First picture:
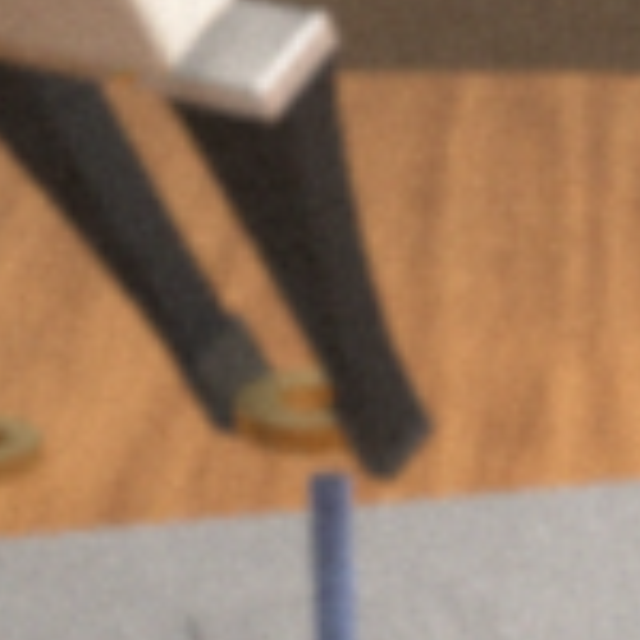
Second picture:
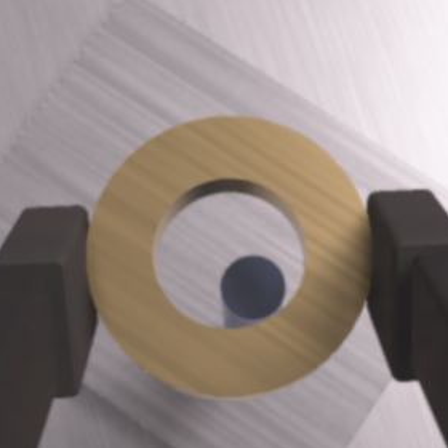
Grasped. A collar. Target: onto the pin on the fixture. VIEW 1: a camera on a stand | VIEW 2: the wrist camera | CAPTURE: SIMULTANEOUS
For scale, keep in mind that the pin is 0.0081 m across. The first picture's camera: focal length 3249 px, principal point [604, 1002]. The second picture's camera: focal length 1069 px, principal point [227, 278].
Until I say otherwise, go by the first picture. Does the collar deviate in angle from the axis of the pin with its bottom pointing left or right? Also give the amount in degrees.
0°
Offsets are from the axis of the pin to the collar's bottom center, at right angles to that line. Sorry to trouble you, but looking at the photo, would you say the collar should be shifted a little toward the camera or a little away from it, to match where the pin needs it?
toward
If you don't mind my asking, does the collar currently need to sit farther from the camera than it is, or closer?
closer
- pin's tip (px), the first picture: [328, 478]
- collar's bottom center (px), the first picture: [320, 428]
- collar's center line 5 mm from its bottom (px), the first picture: [319, 402]
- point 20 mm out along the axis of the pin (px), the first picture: [324, 375]
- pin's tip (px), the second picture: [253, 287]
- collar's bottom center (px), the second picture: [230, 263]
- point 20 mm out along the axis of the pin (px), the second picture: [255, 252]
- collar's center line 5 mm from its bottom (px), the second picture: [229, 254]
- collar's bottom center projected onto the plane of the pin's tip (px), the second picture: [230, 278]
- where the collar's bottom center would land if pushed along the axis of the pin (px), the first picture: [322, 473]
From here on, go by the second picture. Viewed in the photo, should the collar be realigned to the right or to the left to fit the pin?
Right
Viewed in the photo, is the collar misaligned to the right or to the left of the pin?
Left
